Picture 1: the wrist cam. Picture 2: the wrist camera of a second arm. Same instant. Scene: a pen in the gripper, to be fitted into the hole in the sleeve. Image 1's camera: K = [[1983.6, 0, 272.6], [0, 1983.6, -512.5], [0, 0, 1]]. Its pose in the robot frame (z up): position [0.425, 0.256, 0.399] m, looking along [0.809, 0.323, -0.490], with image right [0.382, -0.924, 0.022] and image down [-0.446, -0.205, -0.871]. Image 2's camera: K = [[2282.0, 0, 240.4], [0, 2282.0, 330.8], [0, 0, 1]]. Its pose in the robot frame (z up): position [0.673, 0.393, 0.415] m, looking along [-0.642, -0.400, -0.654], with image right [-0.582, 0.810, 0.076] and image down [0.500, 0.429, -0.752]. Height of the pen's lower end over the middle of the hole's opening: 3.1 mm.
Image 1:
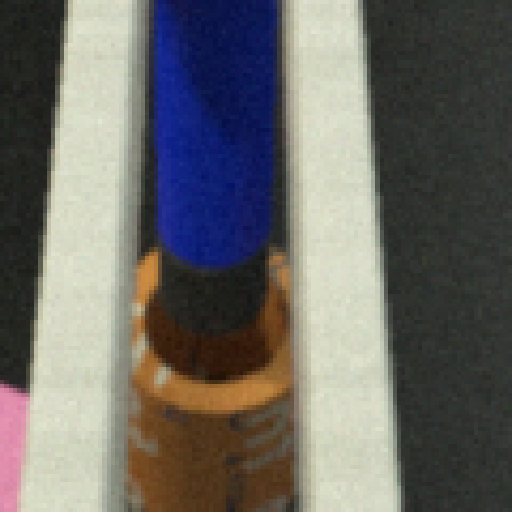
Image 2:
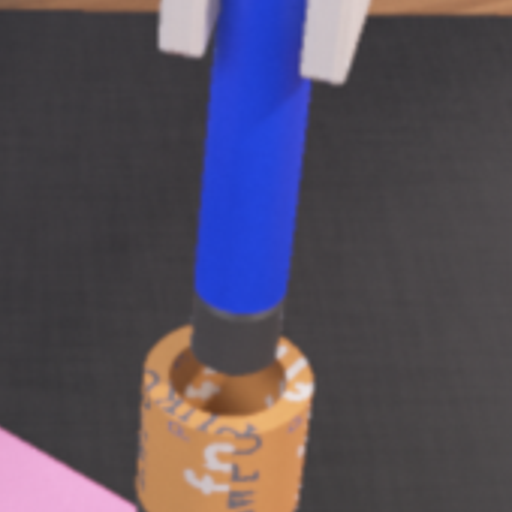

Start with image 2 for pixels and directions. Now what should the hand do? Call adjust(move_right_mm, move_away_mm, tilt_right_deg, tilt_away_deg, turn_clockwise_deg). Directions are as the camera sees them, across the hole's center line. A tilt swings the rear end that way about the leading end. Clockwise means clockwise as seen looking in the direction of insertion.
adjust(-0.3, -0.2, 0, 0, 0)
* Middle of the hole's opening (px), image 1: (216, 319)
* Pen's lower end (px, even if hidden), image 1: (213, 297)
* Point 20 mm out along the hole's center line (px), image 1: (218, 148)
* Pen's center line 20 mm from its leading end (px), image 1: (215, 123)
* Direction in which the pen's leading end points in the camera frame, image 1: [-0.02, 0.87, 0.49]
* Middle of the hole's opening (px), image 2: (228, 376)
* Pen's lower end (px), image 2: (233, 353)
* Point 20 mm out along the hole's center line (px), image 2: (243, 224)
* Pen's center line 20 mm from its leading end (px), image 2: (249, 197)
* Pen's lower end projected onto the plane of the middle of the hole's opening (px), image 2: (231, 375)
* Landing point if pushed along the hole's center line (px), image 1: (213, 321)
